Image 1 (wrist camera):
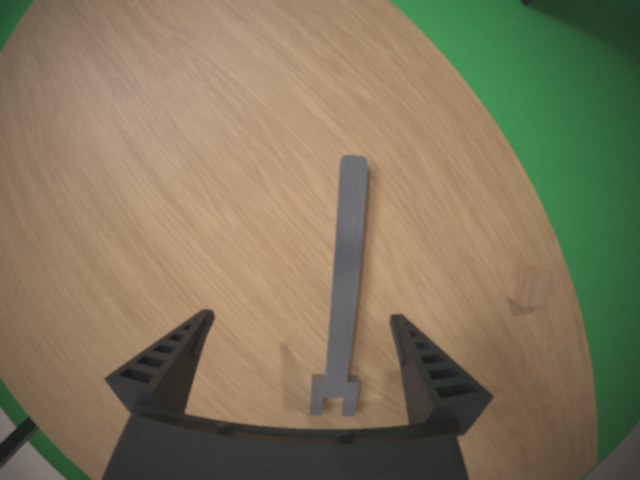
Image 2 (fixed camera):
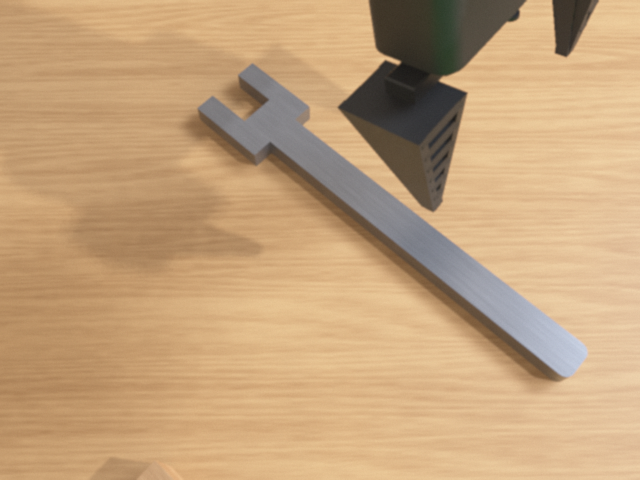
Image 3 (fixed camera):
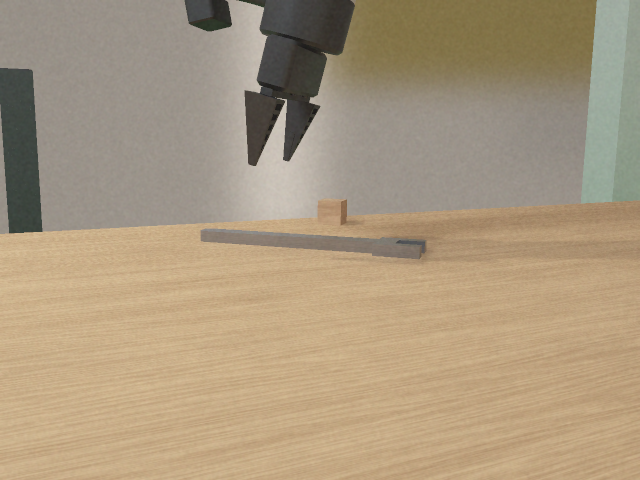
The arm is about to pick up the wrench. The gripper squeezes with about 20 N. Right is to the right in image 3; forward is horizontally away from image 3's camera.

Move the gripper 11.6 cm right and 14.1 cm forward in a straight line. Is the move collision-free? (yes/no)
yes
